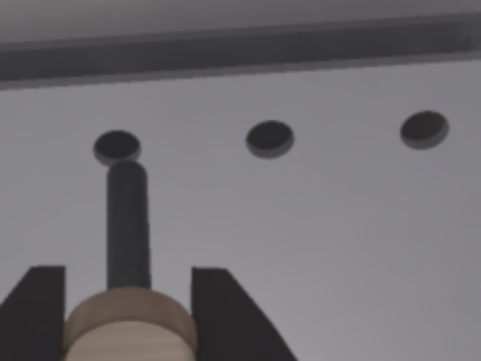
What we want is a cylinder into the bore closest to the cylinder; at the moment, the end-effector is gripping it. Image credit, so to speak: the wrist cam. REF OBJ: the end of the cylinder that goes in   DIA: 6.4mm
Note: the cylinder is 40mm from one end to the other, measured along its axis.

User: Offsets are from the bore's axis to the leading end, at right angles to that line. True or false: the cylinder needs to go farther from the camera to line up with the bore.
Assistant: True

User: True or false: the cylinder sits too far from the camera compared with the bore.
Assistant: False

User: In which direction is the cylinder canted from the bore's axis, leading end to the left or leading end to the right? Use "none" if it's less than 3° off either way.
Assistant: none

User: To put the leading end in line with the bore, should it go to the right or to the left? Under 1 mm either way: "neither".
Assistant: Left

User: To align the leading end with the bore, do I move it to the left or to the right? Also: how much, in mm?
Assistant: 1 mm left
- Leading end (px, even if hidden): (127, 173)
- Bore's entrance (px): (117, 149)
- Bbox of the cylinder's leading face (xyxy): [111, 160, 142, 185]
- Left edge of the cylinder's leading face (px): (111, 173)
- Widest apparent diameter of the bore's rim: 48 px
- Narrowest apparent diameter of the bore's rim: 38 px
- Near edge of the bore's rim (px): (116, 130)
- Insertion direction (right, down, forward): [0.00, -0.56, 0.83]
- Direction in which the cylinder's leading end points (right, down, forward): [0.01, -0.56, 0.83]
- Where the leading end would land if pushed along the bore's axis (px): (125, 132)
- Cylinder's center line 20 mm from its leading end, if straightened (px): (130, 260)
